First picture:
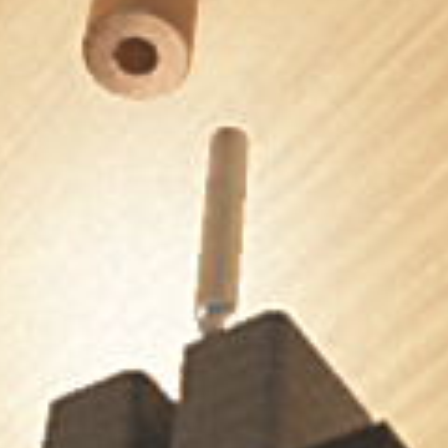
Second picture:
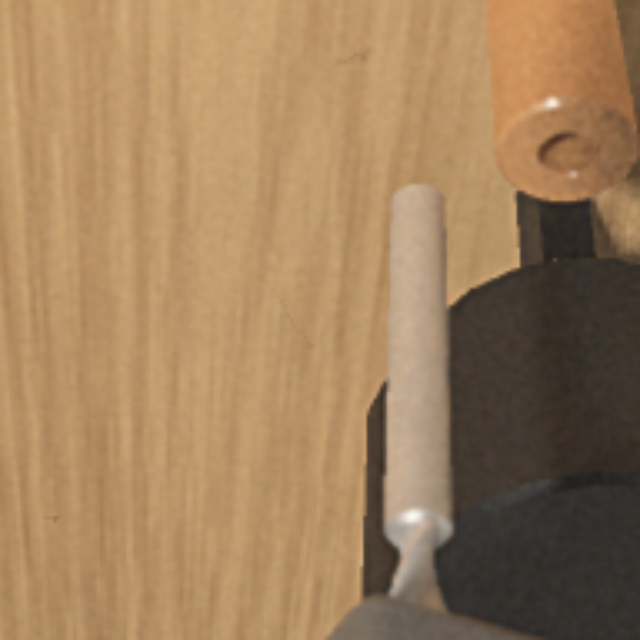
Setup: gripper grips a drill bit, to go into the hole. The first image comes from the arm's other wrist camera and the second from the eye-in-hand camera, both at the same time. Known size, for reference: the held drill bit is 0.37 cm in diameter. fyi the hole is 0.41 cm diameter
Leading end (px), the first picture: (229, 139)
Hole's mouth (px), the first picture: (136, 56)
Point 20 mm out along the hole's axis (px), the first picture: (114, 190)
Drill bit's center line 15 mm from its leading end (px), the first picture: (221, 243)
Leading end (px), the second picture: (418, 199)
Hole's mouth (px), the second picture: (567, 154)
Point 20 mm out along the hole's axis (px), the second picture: (595, 396)
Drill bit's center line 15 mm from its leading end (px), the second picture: (418, 386)
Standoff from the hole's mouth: 4.5 mm
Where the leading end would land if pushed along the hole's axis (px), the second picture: (418, 151)
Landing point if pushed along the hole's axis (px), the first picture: (232, 111)
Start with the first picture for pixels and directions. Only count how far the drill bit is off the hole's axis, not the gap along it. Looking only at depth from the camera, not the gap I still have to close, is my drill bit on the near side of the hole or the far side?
It's on the far side.
